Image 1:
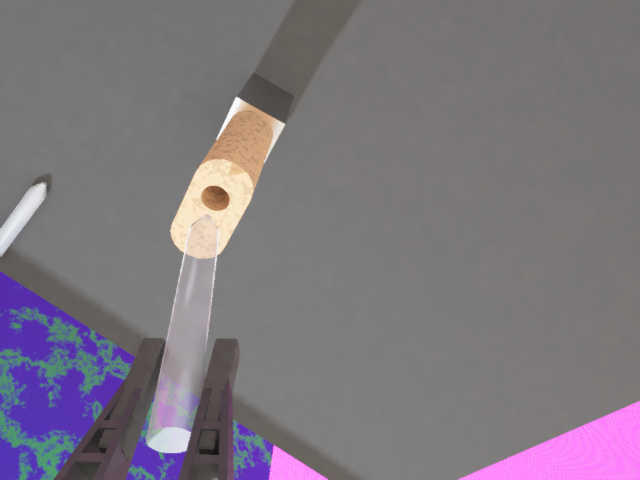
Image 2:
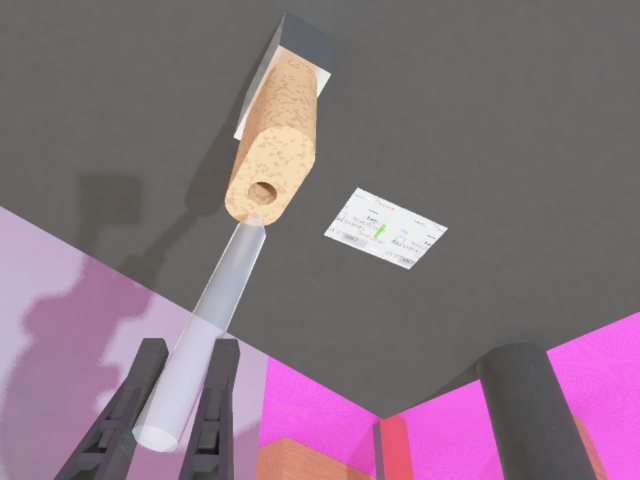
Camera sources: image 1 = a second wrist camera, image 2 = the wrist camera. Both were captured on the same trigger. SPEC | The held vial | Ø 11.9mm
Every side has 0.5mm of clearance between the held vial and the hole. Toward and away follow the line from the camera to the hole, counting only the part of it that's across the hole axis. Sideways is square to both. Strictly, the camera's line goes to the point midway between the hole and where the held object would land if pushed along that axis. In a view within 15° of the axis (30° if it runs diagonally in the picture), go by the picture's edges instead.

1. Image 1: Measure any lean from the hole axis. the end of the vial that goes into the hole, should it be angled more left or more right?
right
